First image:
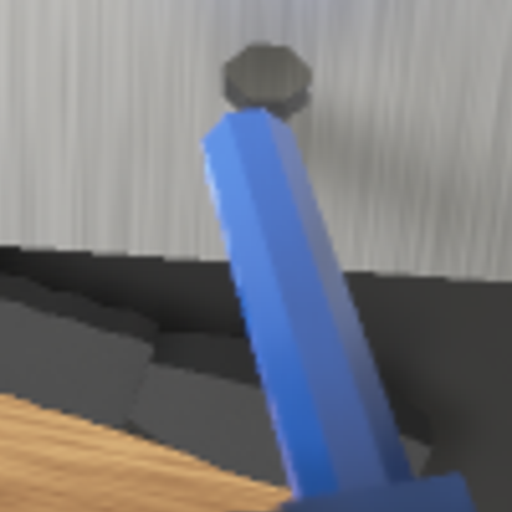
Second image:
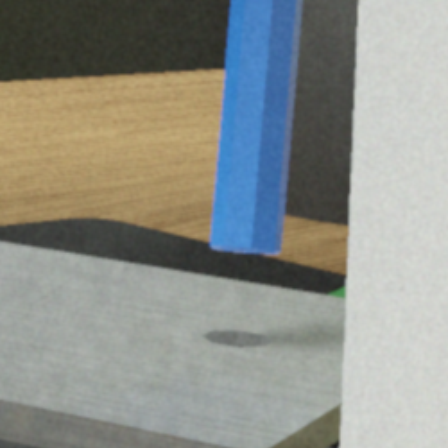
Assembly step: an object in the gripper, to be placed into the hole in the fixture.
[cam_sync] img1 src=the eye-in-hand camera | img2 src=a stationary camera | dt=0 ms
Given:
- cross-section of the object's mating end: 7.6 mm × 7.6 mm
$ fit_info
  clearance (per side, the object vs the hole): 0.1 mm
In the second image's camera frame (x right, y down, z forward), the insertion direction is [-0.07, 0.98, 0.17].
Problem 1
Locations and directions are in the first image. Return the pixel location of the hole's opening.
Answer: (267, 83)
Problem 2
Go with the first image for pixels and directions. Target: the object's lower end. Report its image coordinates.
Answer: (247, 148)
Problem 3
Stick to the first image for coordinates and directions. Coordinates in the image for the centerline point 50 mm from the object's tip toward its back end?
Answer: (355, 495)
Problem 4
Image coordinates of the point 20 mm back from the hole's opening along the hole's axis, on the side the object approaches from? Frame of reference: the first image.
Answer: (256, 204)
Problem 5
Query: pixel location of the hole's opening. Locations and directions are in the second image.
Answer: (237, 338)
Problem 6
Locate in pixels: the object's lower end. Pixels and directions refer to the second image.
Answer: (245, 251)
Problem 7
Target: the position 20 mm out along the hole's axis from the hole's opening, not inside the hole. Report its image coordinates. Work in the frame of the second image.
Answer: (251, 167)
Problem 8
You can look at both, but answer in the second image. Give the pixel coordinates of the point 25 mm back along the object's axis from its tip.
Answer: (264, 33)
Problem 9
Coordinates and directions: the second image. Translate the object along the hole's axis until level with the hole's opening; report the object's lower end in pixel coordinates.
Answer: (237, 341)
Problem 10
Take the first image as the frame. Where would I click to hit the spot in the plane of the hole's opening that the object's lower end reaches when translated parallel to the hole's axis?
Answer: (253, 87)
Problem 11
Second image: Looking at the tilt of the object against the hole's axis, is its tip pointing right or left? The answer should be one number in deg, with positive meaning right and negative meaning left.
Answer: 0
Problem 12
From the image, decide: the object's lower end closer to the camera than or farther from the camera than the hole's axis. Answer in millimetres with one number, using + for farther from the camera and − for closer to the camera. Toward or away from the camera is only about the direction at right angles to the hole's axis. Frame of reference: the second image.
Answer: -1.3
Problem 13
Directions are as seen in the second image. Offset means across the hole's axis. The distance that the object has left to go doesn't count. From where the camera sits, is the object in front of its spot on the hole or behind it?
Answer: in front
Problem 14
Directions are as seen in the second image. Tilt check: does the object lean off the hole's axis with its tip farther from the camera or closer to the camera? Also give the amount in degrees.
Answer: closer, 12°
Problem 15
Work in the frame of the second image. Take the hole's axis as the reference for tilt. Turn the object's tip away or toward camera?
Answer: away
